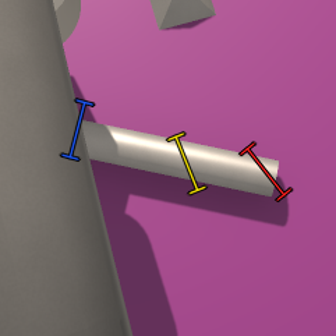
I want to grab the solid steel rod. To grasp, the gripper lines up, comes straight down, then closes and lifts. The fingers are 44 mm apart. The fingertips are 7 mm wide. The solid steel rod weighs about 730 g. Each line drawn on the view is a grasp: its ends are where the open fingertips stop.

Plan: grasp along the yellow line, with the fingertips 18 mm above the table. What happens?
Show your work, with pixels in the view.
Open fingertips: [175, 136] and [197, 190]
Way in: clear.
The fingers overlap it by 10 mm from their tips.
They meet a corner or a slope.
That's too steep for friction to hold.
Answer: It slips out of the fingers as they lift.
